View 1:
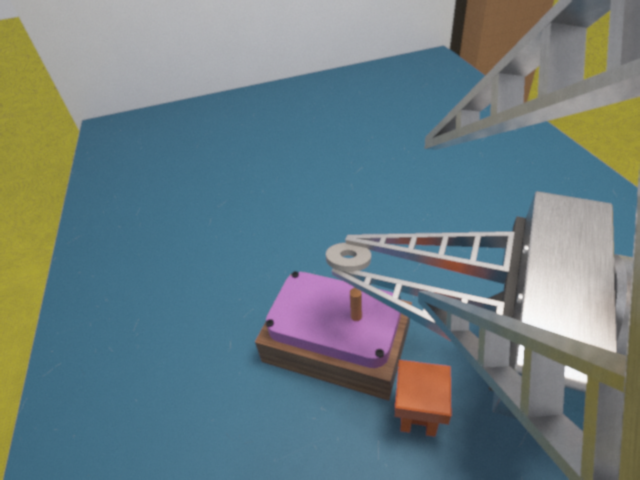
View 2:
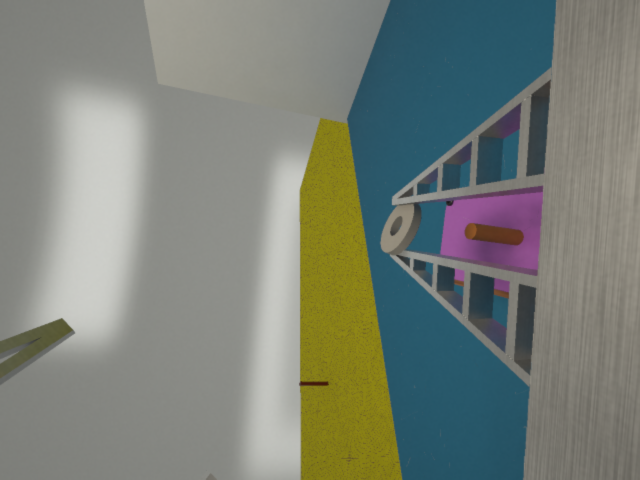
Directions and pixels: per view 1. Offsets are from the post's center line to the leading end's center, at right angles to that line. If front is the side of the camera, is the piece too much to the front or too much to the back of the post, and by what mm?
Too much to the front, 2.5 mm.
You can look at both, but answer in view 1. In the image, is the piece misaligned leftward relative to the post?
Yes
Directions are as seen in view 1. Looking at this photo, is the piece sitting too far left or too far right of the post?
It's sitting too far left.
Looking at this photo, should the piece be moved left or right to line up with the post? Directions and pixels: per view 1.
It should be moved right.
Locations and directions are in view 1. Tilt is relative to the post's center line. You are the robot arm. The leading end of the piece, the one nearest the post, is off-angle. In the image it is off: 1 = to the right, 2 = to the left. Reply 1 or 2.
2
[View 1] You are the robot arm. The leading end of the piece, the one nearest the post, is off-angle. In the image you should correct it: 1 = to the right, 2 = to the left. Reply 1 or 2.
1
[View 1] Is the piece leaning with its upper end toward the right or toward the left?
Its upper end is leaning toward the right.
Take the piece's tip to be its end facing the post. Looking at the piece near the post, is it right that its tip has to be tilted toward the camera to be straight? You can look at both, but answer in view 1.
No
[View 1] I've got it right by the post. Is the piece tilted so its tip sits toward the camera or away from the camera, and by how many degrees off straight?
Tip toward the camera, 15.5°
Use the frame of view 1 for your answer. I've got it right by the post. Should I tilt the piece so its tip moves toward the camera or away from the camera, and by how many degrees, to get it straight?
Tip away from the camera, 15.5°
